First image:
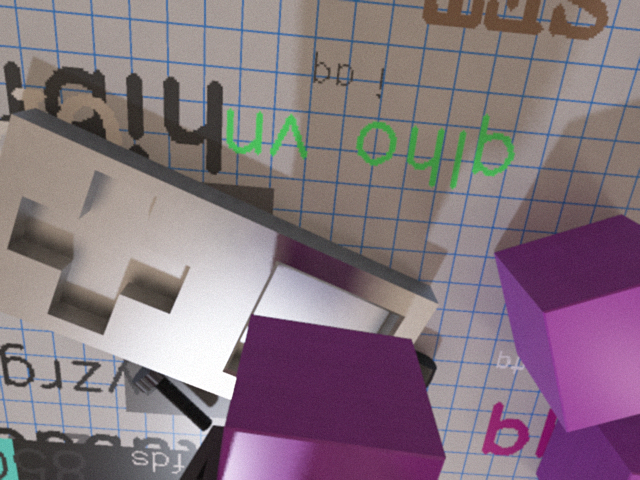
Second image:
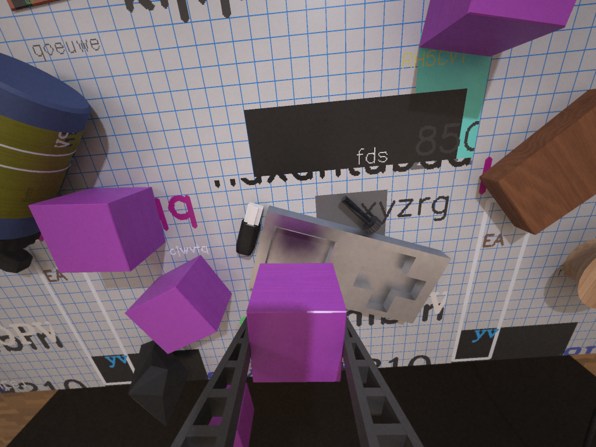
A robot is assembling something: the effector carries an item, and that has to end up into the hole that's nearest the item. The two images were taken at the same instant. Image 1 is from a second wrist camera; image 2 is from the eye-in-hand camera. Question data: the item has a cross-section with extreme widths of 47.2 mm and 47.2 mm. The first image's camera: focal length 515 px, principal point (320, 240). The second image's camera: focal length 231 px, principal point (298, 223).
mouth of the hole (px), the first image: (311, 345)
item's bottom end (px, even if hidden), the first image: (317, 390)
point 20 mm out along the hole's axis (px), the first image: (310, 378)
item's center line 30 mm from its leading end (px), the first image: (317, 468)
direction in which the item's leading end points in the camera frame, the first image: [0.00, -0.39, 0.92]
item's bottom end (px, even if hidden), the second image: (296, 293)
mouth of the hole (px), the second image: (298, 261)
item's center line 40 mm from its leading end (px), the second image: (296, 340)
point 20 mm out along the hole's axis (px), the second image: (298, 276)
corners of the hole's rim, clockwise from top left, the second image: (276, 228), (335, 243), (317, 291), (262, 279)
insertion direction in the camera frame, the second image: [-0.01, -0.37, 0.93]
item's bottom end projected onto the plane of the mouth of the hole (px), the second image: (296, 267)
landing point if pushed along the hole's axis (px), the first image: (317, 333)
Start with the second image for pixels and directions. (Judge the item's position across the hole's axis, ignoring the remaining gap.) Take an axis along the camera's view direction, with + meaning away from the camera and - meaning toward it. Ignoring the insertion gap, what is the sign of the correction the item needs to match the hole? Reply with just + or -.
-
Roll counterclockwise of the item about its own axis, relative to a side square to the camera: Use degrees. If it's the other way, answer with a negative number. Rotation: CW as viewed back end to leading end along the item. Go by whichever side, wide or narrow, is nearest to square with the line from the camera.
0
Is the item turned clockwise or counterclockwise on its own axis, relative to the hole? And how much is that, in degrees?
counterclockwise, 16°
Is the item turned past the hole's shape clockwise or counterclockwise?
counterclockwise
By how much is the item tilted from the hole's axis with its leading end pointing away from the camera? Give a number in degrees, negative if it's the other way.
1
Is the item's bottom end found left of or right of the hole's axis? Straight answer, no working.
left
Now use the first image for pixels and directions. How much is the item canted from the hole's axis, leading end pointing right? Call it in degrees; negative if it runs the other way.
0
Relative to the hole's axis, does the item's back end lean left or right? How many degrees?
0°
